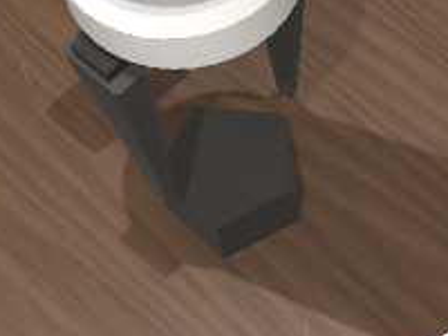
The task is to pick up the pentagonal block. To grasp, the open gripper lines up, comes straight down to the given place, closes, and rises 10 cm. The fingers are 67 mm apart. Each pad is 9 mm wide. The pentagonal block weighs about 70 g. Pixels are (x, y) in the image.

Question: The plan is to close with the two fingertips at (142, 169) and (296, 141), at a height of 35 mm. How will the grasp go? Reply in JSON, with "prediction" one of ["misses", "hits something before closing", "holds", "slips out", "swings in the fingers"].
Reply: {"prediction": "misses"}
